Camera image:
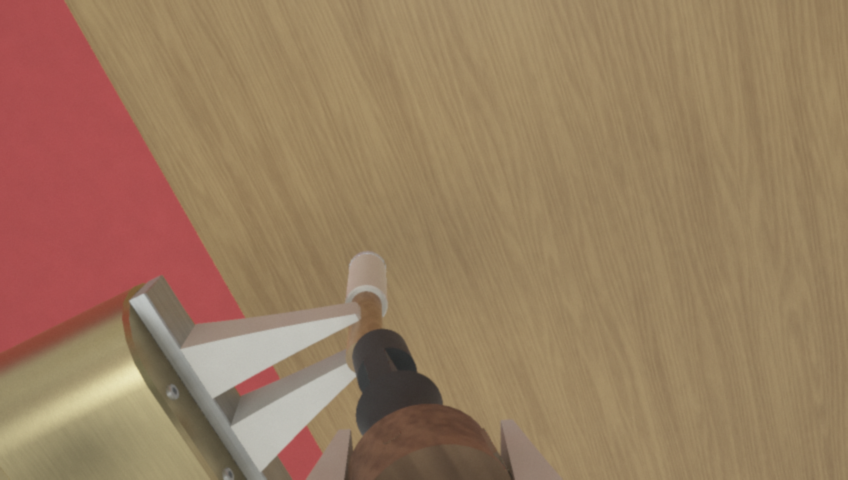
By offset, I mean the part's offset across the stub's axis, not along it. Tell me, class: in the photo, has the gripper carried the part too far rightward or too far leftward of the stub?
It has carried it too far rightward.
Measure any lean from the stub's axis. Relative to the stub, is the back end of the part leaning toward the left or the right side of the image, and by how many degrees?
Toward the right side, 8 degrees
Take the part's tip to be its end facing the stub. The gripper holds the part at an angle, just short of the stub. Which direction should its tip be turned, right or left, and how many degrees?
Right, 8 degrees
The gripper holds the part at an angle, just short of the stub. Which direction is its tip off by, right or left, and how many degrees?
Left, 8 degrees
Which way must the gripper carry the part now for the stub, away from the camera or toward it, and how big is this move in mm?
Away from the camera, 2.6 mm.
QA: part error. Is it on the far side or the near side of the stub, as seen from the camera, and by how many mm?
Near side, 2.6 mm
